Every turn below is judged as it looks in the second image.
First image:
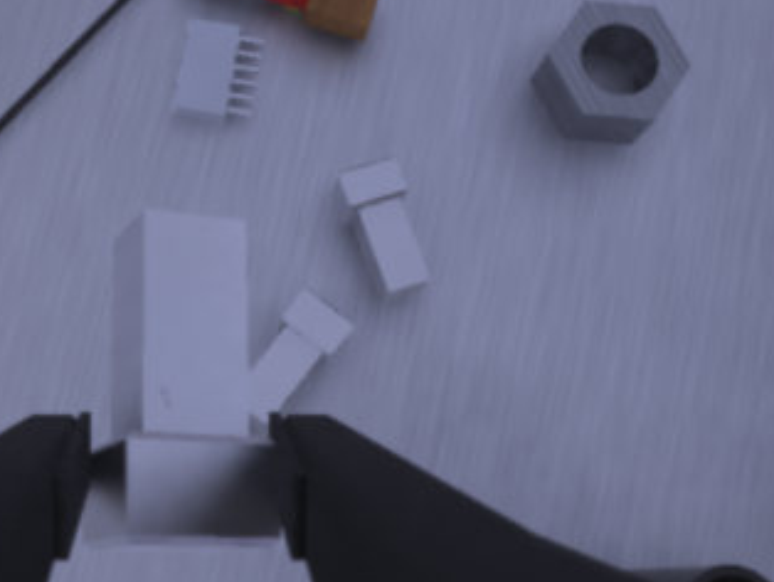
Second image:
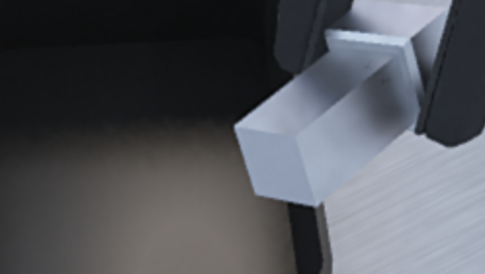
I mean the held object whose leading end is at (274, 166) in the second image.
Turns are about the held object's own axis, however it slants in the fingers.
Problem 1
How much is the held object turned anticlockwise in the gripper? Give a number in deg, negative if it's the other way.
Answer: 20
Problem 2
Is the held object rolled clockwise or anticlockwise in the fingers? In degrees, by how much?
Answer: Anticlockwise, 20 degrees
